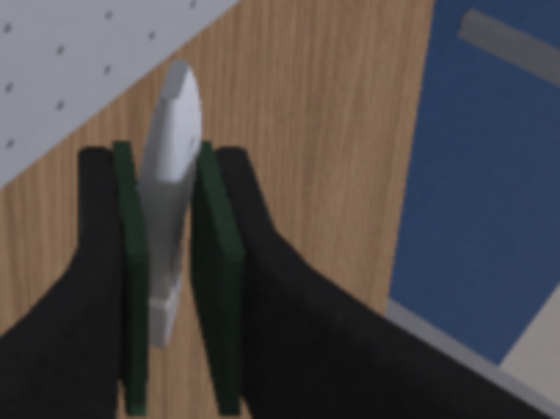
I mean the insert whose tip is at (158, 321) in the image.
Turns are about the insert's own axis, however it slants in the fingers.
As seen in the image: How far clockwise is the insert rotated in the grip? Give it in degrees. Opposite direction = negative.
18
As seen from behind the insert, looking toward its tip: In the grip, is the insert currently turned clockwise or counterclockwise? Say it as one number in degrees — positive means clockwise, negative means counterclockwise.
18
